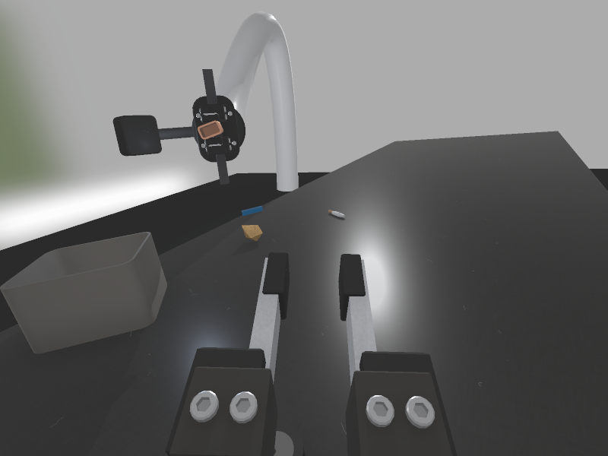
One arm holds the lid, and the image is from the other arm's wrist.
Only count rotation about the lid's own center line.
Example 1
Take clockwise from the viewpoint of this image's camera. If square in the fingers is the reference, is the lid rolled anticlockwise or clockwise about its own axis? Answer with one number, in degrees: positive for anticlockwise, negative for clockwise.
16

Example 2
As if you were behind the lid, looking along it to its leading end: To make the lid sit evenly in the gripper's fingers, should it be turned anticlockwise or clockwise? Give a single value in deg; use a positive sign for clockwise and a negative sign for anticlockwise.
-16

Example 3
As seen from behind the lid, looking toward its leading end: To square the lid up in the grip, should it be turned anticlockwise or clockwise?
Anticlockwise

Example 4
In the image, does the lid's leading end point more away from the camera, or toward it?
Toward

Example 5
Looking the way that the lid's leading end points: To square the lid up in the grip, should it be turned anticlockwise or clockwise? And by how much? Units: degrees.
Anticlockwise, 16 deg
